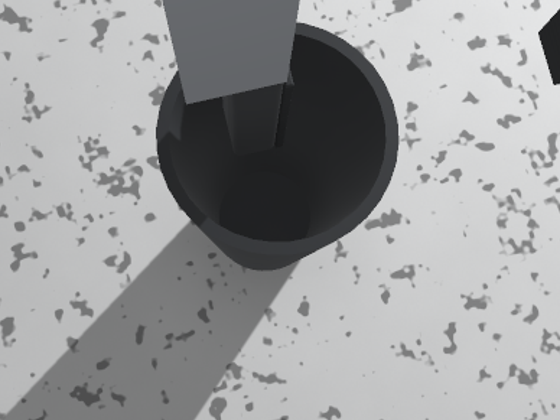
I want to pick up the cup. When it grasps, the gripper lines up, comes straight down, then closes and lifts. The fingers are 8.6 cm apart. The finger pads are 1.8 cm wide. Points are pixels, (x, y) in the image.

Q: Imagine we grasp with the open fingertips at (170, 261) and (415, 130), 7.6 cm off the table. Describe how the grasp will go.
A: It's held firmly, and lifts cleanly.
